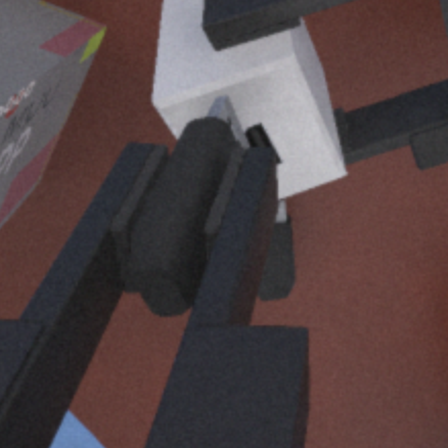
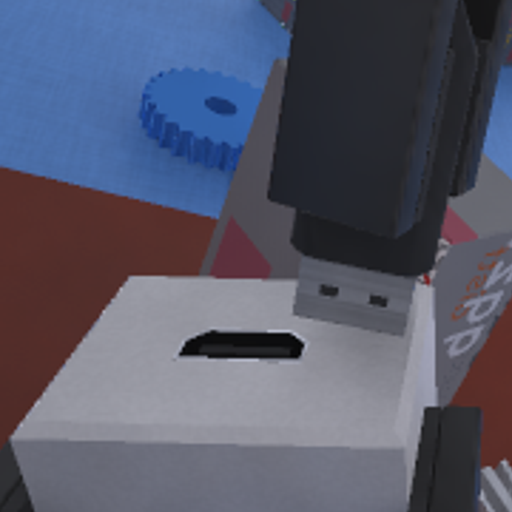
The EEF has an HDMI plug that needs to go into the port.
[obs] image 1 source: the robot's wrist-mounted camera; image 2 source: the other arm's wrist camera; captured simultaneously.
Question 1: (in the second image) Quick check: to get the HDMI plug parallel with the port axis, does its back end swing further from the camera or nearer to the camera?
nearer
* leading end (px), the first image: [229, 122]
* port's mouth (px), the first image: [261, 147]
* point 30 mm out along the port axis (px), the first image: [271, 261]
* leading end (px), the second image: [351, 319]
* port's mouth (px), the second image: [244, 345]
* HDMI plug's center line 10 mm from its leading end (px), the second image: [365, 246]
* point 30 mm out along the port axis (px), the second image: [210, 125]
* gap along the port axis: 2 mm
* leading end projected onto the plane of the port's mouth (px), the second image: [352, 334]
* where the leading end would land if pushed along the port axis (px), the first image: [229, 114]
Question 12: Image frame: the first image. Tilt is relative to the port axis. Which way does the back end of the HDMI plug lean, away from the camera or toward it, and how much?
Toward the camera, 7 degrees.
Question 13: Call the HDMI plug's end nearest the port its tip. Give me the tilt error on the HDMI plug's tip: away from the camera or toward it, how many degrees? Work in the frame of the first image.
Away from the camera, 7°
